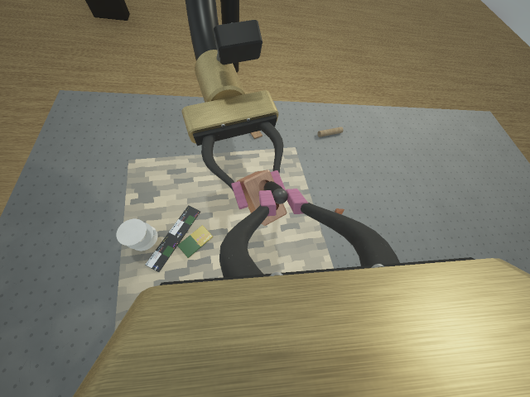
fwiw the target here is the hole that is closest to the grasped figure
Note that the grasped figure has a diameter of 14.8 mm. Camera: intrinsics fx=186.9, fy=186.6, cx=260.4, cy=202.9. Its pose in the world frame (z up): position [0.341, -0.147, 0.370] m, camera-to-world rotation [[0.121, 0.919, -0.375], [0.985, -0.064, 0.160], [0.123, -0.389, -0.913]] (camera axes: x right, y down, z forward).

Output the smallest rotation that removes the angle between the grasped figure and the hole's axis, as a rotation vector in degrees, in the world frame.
[-6, -8, 5]
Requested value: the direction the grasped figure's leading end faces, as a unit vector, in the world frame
[-0.62, -0.01, -0.78]
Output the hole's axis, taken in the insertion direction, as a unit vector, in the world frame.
[-0.50, -0.13, -0.86]
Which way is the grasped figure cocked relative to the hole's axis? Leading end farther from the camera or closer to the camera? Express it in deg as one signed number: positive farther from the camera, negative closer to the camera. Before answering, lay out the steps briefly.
Leading end at (270, 188)
30 mm back along its center line: (278, 195)
If it were straight, that would be at (282, 189)
The difference has a component of 3.3 px closer to the camera
At about 1.07 px/mm, that's 3.3 / 1.07 = 3.1 mm
Its tail end leans asin(3.1 / 30) = 6° that way, so its leading end points farther from the camera
Answer: 6
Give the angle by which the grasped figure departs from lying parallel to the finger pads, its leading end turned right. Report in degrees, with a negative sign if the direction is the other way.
-7
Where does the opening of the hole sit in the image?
(265, 186)
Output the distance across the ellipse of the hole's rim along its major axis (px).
13 px
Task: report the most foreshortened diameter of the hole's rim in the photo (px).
13 px
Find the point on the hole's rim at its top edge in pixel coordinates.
(265, 179)
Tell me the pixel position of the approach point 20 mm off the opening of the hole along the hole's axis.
(271, 187)
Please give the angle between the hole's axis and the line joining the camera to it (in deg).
19°
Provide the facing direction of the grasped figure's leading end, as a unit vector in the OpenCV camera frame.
[-0.18, -0.27, 0.95]
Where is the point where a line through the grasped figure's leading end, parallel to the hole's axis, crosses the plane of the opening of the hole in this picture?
(263, 187)
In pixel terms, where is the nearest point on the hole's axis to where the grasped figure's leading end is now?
(272, 187)
